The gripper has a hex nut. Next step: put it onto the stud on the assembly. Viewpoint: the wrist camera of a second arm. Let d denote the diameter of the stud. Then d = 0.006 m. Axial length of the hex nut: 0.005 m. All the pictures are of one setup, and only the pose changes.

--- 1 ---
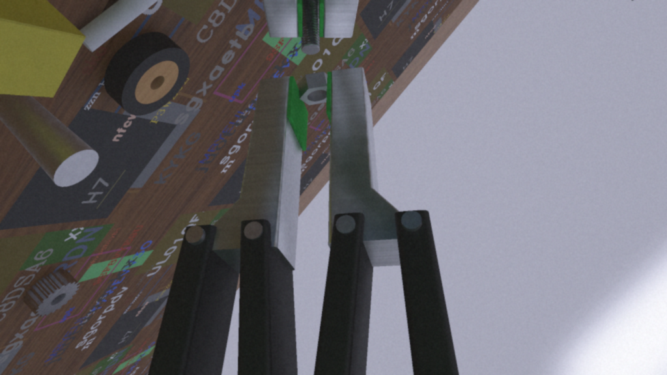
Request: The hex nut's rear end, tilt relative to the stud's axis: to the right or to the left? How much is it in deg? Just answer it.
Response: 10 deg right
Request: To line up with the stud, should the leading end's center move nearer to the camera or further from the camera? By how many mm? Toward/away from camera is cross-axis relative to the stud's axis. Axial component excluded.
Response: 2.4 mm further
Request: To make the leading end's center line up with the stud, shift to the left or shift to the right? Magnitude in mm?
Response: 1.2 mm left
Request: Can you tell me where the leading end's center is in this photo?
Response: (314,81)

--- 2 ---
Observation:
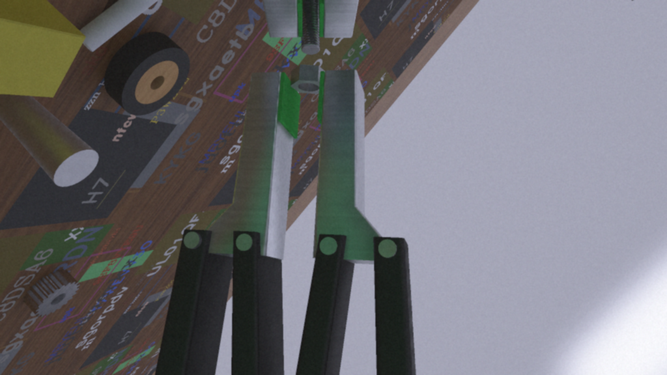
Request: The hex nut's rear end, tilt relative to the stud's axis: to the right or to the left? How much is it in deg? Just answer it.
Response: 4 deg left
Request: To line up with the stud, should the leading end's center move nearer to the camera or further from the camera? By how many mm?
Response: 3.4 mm further
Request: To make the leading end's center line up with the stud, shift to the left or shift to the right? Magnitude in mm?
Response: 0.3 mm right
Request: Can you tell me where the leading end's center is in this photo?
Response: (309,71)

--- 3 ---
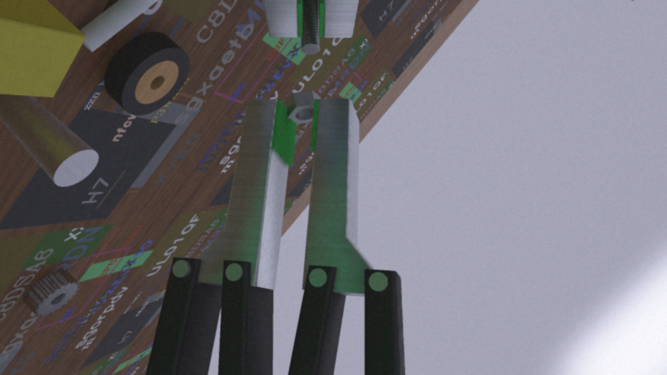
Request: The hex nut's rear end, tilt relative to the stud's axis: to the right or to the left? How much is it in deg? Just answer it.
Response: 10 deg right
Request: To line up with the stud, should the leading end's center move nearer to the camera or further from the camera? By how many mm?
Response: 1.3 mm further
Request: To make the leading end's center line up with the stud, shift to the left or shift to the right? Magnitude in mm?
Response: 2.4 mm right
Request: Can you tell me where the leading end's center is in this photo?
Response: (303,99)

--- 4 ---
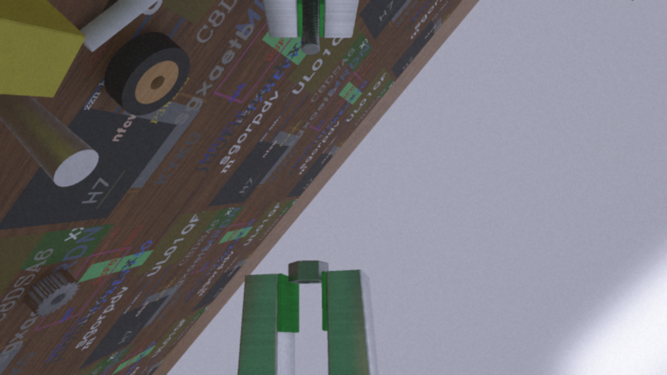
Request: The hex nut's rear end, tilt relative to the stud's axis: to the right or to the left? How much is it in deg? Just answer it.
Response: 0 deg
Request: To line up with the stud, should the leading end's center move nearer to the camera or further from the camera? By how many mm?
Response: 0.2 mm nearer
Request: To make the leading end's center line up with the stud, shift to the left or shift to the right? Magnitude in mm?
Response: 1.1 mm right
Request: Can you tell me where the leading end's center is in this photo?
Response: (308,263)

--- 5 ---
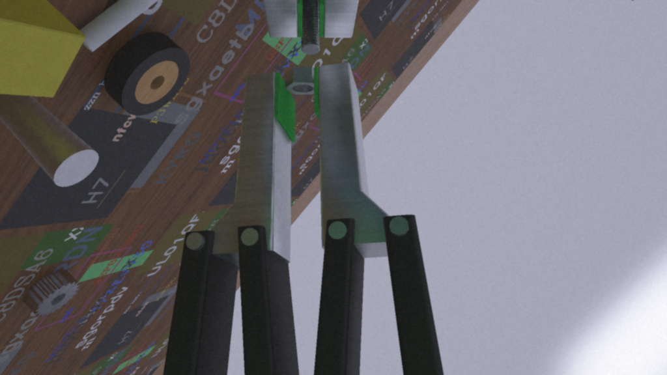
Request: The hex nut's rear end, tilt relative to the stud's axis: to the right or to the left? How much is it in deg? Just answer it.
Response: 0 deg
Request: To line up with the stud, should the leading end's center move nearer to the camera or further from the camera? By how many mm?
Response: 2.0 mm further
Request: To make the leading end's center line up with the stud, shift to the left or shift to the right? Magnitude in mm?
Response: 2.4 mm right
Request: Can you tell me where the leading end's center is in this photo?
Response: (303,72)

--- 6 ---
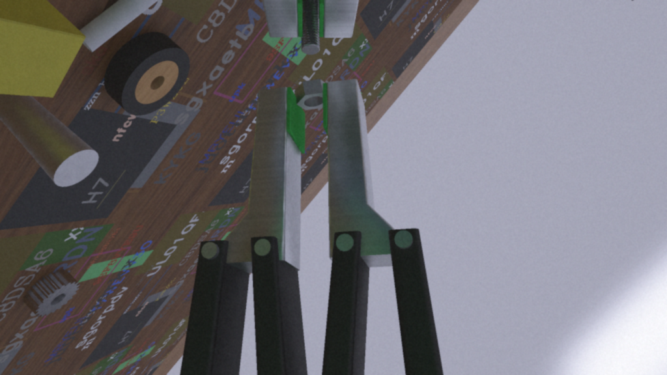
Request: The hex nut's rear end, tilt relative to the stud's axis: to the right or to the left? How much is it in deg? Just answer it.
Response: 9 deg right
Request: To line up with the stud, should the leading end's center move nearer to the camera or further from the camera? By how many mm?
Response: 4.5 mm nearer
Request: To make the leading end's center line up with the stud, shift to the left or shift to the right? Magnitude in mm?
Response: 0.2 mm left
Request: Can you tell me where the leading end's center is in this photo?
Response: (311,87)
